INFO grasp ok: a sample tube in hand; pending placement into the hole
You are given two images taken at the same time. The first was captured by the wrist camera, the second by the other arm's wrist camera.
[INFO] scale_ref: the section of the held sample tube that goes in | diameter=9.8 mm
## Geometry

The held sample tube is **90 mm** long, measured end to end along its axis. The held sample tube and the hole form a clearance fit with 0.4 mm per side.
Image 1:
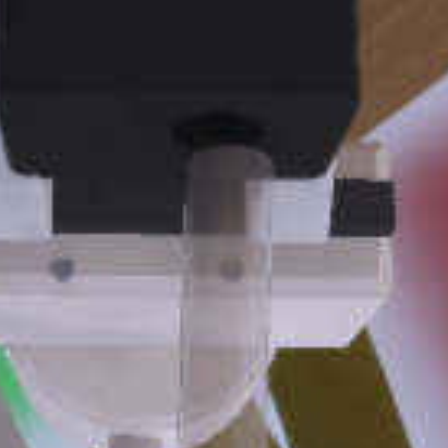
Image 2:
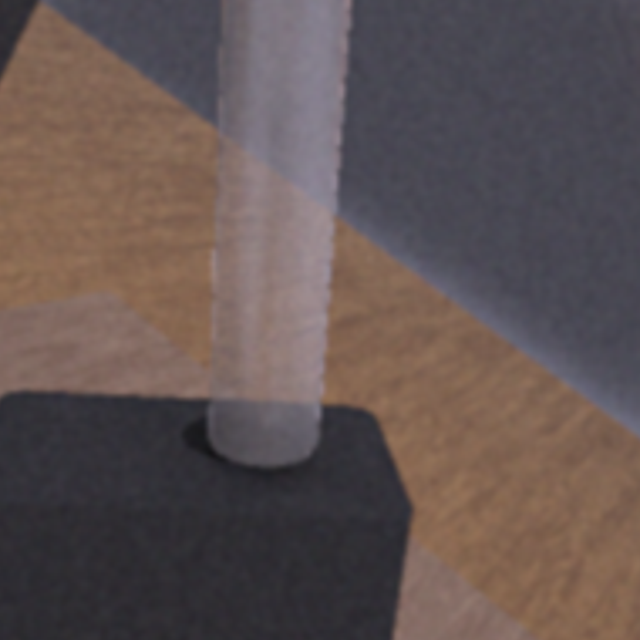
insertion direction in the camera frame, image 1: [0.00, -0.99, 0.13]
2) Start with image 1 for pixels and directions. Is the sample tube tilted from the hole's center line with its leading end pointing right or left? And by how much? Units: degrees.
right, 2.1°
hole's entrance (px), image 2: (237, 437)
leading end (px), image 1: (230, 160)
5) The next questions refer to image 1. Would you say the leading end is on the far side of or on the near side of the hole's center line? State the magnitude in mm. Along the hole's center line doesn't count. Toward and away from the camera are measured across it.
far side, 5 mm
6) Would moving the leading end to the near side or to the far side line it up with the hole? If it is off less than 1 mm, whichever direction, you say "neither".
near side
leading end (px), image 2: (262, 444)
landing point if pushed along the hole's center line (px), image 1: (230, 147)
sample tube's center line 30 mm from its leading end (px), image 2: (280, 110)
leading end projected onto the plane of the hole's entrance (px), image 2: (260, 459)
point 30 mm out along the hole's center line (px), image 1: (218, 398)
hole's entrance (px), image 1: (217, 132)
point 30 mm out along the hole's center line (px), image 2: (264, 118)
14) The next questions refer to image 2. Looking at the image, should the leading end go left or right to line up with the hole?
left
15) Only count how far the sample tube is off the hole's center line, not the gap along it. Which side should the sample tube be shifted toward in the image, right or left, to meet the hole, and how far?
Left, 2 mm
